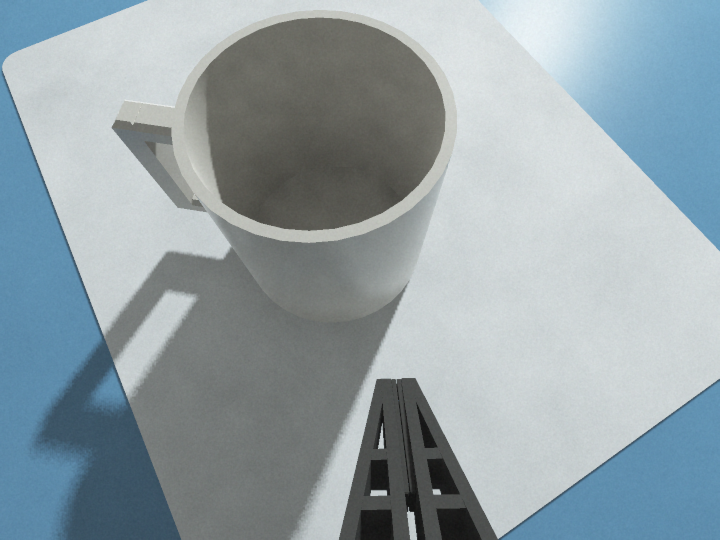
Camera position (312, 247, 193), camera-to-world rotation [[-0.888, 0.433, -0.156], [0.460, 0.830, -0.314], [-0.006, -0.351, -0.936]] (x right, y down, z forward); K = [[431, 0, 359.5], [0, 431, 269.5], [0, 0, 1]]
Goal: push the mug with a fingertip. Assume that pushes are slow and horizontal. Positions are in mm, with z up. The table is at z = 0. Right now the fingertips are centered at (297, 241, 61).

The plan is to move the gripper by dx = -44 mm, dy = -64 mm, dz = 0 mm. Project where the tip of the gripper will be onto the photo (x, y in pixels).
(415, 166)

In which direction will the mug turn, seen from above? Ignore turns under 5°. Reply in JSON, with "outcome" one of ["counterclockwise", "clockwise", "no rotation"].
{"outcome": "counterclockwise"}

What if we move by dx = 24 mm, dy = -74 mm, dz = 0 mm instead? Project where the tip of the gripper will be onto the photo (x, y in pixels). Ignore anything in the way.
(227, 222)
